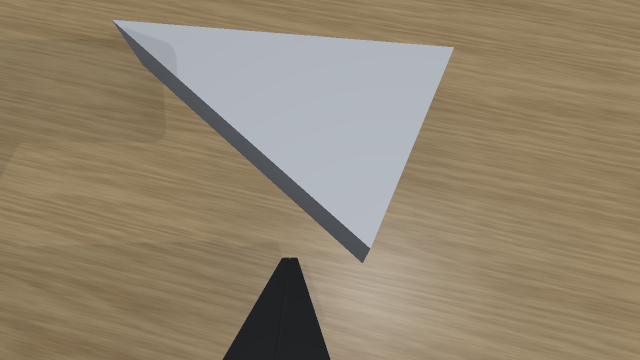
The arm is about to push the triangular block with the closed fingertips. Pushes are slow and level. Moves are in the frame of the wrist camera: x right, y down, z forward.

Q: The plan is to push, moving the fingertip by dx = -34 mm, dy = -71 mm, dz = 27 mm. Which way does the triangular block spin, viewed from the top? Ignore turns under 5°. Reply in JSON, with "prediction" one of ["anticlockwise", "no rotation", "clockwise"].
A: {"prediction": "clockwise"}

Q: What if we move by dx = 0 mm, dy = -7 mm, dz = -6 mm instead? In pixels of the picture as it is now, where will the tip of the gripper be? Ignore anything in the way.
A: (288, 245)

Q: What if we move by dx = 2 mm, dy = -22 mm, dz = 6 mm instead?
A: (298, 191)
